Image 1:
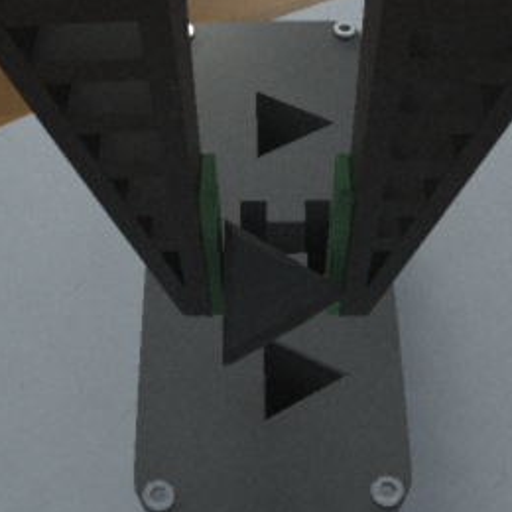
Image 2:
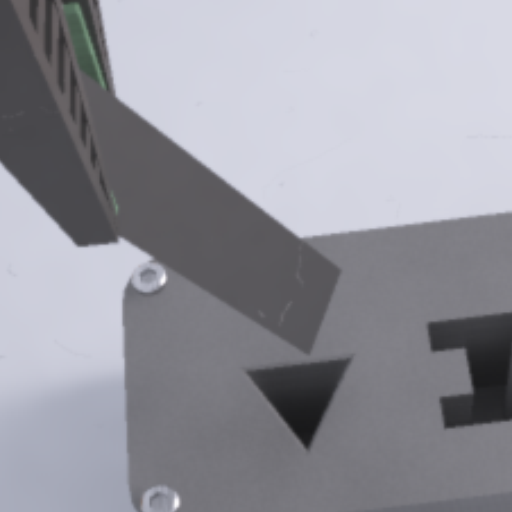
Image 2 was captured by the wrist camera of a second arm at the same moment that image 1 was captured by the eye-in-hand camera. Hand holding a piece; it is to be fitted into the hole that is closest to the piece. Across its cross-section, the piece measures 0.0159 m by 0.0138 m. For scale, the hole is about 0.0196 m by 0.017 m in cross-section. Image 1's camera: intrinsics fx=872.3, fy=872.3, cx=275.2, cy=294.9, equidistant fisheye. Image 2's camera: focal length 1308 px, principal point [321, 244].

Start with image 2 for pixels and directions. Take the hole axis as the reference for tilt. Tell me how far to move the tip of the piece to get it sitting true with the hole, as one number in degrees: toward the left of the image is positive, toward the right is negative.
26°
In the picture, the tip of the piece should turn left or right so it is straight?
left
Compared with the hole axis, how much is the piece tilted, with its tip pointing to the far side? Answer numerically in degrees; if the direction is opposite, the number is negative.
1
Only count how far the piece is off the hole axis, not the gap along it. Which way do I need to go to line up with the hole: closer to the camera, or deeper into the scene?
Closer to the camera.
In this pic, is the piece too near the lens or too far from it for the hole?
Too far
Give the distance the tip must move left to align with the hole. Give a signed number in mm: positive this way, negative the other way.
3.4
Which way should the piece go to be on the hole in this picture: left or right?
left
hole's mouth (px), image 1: [291, 376]
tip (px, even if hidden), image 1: [254, 324]
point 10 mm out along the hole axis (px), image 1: [292, 354]
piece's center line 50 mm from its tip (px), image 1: [260, 307]
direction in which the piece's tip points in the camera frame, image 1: [-0.04, 0.08, 1.00]
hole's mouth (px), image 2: [300, 391]
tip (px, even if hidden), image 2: [307, 309]
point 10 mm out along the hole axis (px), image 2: [296, 367]
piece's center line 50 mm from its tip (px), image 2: [134, 191]
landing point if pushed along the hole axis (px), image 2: [313, 353]
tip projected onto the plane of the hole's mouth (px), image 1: [256, 363]
